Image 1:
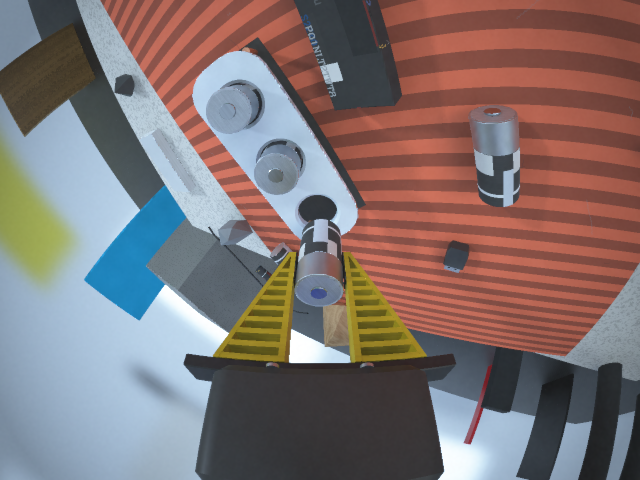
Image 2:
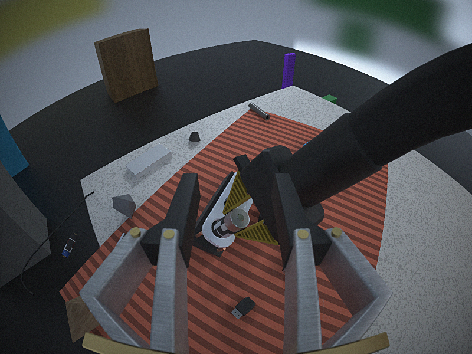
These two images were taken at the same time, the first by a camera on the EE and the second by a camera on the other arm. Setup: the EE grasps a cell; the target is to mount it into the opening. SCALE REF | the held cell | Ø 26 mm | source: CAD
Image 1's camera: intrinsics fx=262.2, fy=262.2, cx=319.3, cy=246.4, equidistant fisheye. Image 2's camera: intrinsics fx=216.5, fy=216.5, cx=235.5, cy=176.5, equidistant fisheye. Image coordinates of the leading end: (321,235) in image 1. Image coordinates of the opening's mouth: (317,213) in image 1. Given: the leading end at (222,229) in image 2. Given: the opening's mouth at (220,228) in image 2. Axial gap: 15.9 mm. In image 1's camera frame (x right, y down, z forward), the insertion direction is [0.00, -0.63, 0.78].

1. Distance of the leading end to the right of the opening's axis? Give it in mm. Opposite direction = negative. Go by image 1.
2.6
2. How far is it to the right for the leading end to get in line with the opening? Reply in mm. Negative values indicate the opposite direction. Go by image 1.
-2.6
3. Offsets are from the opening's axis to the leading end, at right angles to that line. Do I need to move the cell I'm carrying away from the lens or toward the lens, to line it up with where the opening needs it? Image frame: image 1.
I need to move it toward the lens.
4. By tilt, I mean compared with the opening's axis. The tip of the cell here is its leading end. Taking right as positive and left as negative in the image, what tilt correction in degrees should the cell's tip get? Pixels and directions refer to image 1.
-2°
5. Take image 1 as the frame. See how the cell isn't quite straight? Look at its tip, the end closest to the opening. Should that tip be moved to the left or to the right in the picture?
Left
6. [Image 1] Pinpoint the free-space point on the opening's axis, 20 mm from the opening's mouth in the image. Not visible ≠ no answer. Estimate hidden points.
(317,230)
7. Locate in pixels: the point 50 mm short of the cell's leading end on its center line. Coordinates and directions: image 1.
(318,291)
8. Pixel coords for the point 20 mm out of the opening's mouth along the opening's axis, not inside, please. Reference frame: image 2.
(227,224)
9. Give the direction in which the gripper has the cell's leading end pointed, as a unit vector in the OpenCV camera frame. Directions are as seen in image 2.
[-0.47, 0.46, 0.75]
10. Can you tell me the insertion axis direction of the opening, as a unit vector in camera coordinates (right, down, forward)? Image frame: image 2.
[-0.48, 0.44, 0.76]
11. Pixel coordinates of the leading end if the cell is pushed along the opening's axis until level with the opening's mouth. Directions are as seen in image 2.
(217,231)
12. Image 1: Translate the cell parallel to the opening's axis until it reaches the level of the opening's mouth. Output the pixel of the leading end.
(321,222)
